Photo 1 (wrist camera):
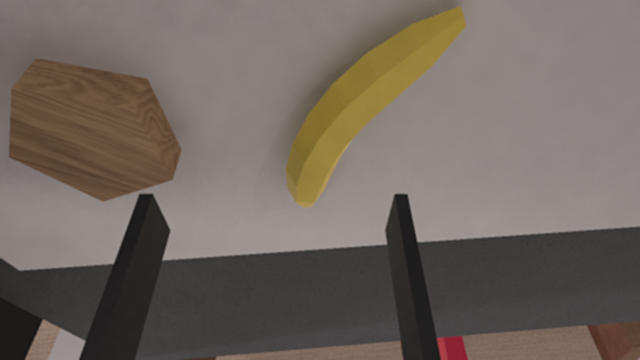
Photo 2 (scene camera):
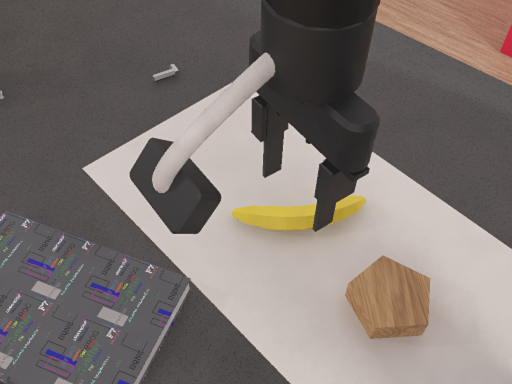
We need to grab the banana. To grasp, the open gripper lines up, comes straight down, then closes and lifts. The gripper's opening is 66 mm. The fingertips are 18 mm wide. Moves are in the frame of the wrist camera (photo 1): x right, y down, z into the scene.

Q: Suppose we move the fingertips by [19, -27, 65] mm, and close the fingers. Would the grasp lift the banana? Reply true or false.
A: false

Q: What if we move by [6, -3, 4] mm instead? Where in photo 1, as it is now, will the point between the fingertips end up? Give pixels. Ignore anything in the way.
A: [298, 199]

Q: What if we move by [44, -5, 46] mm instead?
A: [395, 189]

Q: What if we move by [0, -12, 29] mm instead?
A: [286, 172]

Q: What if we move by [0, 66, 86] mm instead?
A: [295, 327]

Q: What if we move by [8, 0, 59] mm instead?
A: [309, 200]

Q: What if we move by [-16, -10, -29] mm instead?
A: [190, 177]

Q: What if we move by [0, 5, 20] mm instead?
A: [283, 221]
